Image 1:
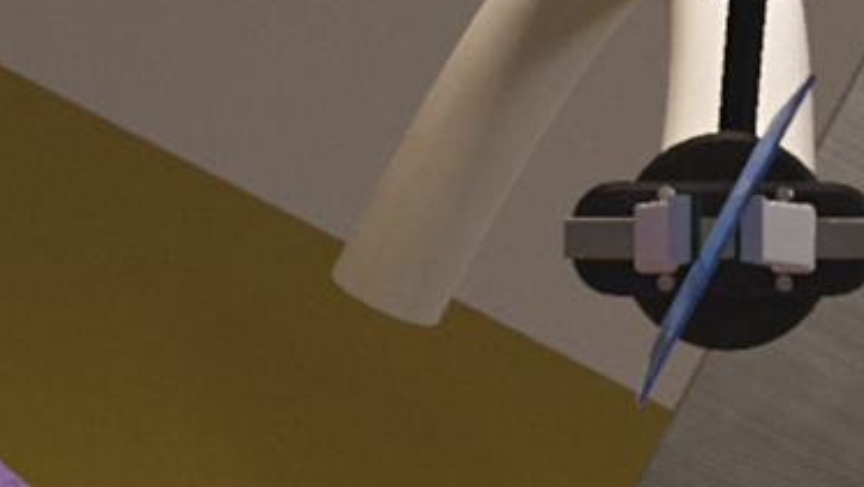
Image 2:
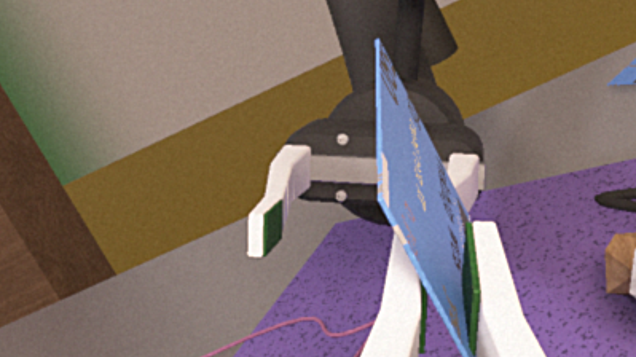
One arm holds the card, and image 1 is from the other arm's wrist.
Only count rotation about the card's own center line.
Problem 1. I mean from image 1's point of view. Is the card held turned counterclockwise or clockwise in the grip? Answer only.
Clockwise

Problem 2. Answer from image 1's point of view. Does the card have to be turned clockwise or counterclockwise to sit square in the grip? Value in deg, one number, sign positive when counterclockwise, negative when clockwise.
28

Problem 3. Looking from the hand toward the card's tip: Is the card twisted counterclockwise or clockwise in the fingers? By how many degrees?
Counterclockwise, 28°

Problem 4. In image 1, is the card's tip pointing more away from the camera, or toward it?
Toward

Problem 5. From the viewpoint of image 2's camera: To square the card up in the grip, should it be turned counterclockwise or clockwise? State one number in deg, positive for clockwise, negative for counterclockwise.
28
